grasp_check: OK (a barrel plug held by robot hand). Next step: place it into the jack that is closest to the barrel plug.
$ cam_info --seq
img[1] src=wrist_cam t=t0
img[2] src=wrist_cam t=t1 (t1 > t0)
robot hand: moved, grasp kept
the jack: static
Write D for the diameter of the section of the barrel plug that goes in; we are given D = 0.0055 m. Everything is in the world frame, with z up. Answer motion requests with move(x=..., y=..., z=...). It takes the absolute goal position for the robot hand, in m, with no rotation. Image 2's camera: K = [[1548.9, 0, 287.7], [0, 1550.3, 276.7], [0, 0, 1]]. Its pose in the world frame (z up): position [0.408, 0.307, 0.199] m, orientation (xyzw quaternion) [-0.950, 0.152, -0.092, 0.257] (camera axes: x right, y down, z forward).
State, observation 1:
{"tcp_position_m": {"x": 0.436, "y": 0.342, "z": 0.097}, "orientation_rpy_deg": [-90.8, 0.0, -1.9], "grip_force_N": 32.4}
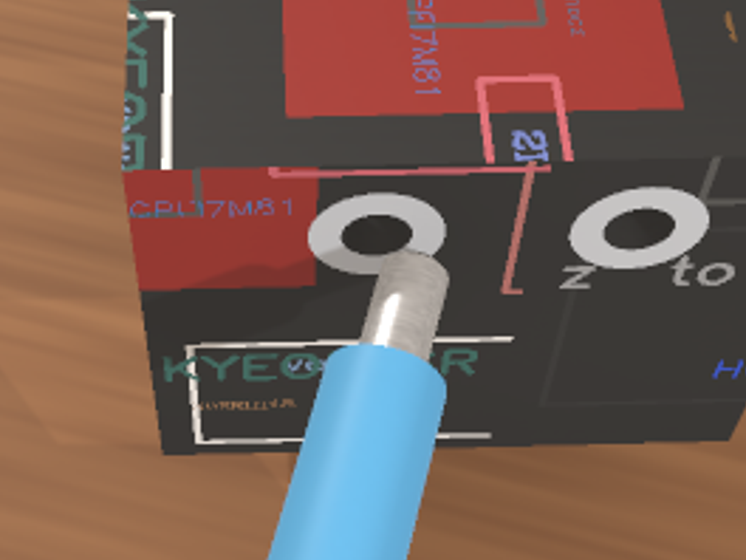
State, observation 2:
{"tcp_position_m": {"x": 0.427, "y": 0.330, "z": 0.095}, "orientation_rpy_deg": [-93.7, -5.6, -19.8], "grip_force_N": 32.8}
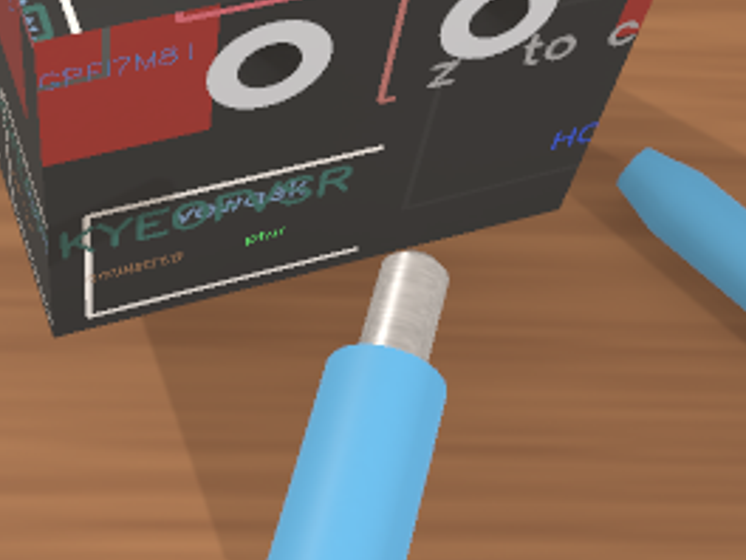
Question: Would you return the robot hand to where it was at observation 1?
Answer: move(x=0.436, y=0.342, z=0.097)
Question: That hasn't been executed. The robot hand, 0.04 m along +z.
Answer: move(x=0.427, y=0.330, z=0.135)
